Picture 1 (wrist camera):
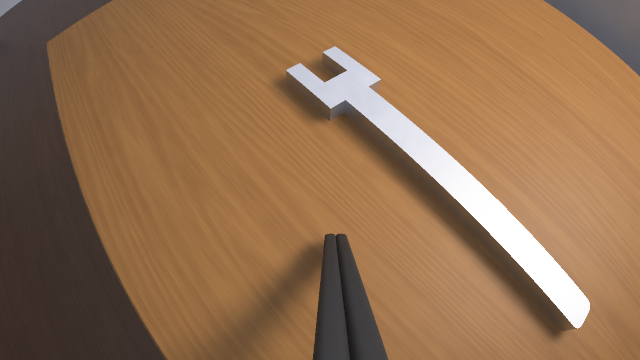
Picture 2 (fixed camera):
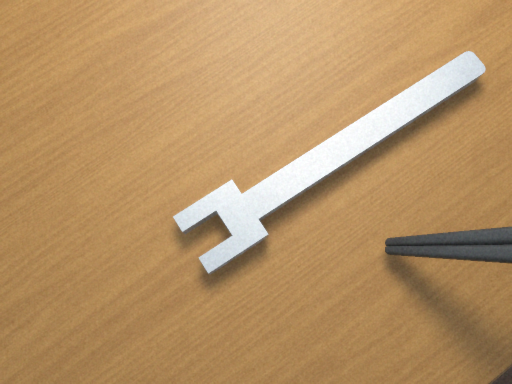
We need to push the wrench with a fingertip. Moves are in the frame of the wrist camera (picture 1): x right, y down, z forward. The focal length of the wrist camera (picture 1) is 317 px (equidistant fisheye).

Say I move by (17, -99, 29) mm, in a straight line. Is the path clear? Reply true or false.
true
